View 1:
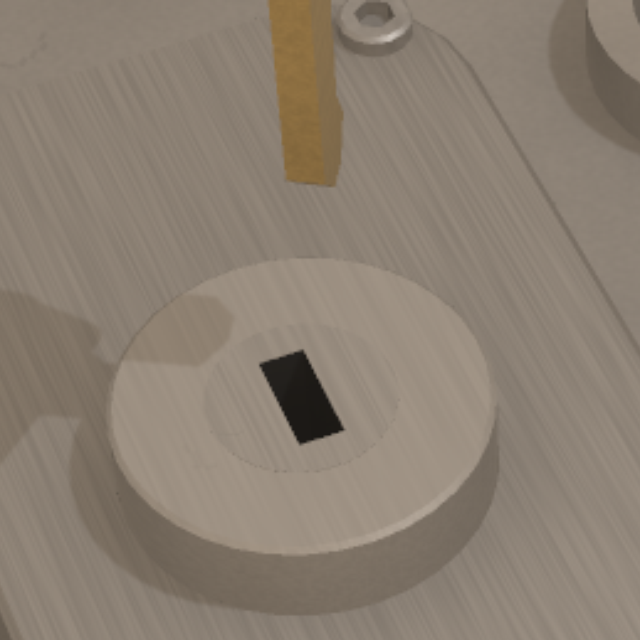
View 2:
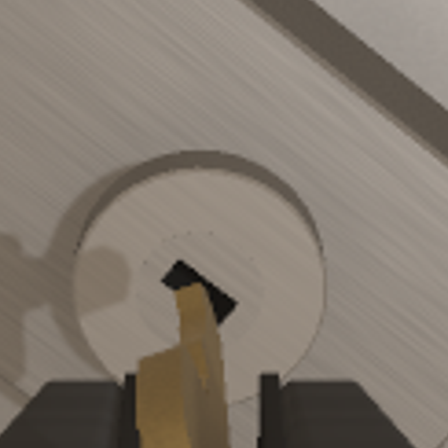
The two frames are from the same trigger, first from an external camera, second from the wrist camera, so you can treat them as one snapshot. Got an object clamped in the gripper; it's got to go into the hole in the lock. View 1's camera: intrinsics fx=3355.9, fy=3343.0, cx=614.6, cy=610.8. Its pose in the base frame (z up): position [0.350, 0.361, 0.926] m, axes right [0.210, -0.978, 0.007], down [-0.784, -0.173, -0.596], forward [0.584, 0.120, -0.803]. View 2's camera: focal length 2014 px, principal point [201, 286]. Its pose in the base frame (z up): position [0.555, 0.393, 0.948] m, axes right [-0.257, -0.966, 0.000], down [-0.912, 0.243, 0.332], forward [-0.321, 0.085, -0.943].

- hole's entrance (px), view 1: [301, 397]
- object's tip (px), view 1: [318, 172]
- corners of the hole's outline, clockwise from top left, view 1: [258, 364], [303, 349], [345, 430], [299, 445]
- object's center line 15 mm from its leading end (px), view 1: [304, 5]
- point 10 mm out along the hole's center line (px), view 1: [290, 297]
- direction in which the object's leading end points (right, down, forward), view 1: [-0.01, 0.57, 0.82]
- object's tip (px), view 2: [195, 301]
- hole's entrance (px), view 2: [199, 292]
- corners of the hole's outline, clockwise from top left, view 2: [179, 257], [239, 303], [219, 326], [159, 281]
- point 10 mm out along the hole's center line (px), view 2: [199, 326]
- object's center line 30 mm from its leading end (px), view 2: [203, 439]
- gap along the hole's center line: 16.7 mm
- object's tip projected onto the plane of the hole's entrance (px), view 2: [196, 245]
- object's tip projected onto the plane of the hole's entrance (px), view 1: [334, 344]
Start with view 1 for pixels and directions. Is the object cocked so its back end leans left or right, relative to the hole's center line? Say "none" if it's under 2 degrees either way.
none
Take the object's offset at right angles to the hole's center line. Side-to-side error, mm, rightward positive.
2.6 mm
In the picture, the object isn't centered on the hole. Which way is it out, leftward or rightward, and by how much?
Rightward, 2.6 mm
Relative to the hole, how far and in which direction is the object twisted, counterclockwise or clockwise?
It's twisted 32° clockwise.
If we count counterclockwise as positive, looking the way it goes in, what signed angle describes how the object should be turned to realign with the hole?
32°
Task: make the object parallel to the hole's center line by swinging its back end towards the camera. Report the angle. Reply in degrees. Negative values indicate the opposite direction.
-2
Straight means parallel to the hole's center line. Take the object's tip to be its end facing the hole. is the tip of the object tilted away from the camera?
yes
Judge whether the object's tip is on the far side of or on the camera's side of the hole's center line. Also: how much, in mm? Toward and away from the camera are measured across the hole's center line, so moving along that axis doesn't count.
far side, 4.4 mm
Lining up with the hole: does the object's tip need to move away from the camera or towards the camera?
towards
